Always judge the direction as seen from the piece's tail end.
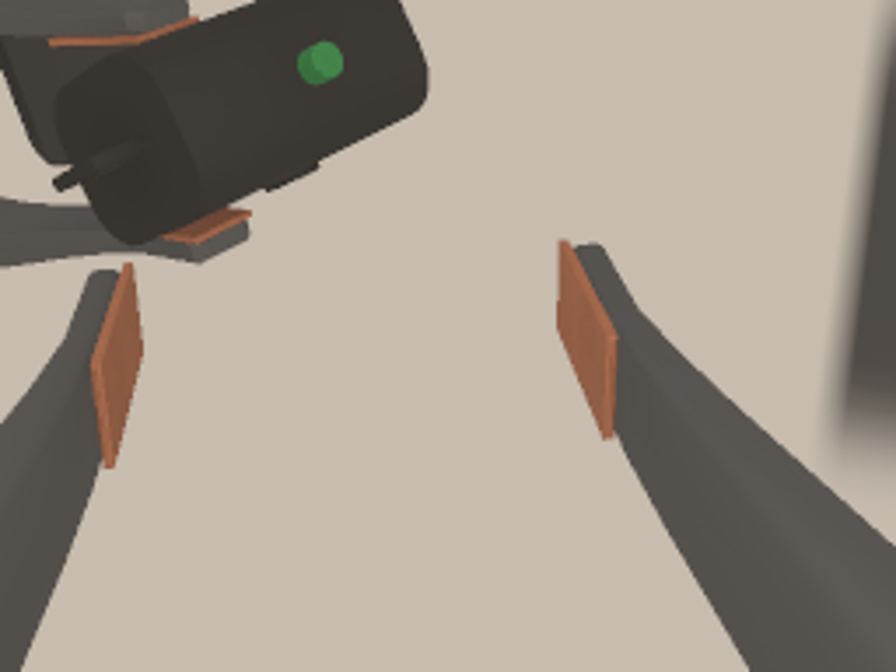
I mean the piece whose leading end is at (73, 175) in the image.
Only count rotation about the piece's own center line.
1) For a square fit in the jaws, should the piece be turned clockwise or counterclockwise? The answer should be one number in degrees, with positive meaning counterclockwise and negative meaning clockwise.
18
